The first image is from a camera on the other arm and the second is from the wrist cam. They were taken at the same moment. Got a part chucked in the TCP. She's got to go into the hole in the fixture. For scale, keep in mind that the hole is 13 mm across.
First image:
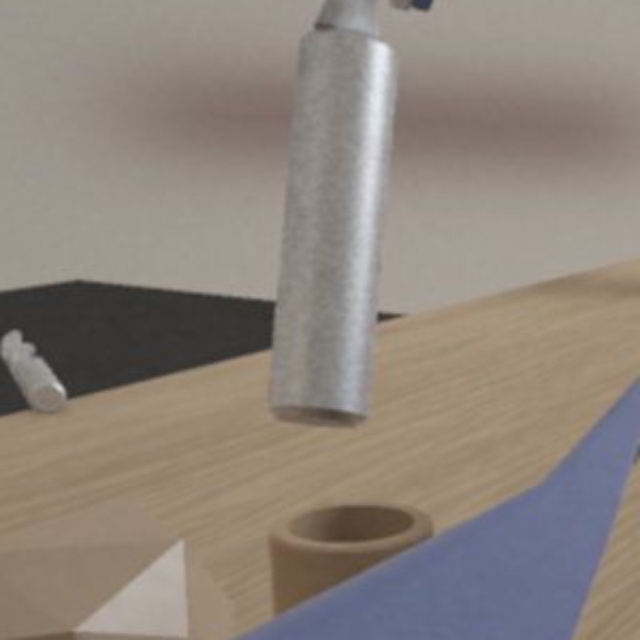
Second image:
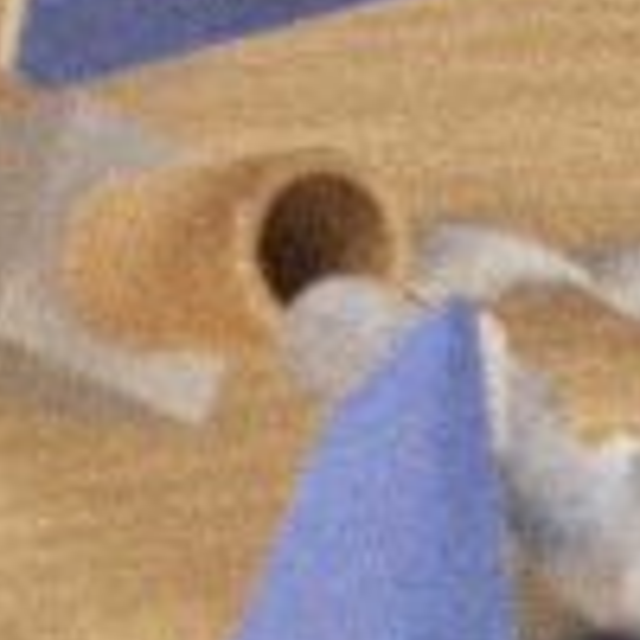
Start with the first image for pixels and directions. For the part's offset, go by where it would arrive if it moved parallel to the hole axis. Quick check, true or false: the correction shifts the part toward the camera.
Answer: True
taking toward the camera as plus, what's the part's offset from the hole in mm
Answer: -8 mm
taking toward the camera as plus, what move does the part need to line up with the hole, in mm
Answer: +8 mm
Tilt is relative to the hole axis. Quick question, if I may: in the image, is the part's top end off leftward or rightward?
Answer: It is off 8° rightward.
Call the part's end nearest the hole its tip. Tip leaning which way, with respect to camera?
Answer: Toward the camera.
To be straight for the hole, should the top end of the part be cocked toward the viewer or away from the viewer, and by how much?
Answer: Toward the viewer, 20°
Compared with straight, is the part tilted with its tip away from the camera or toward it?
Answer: It's tilted with its tip toward the camera.
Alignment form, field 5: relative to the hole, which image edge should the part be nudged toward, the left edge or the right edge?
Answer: Right edge
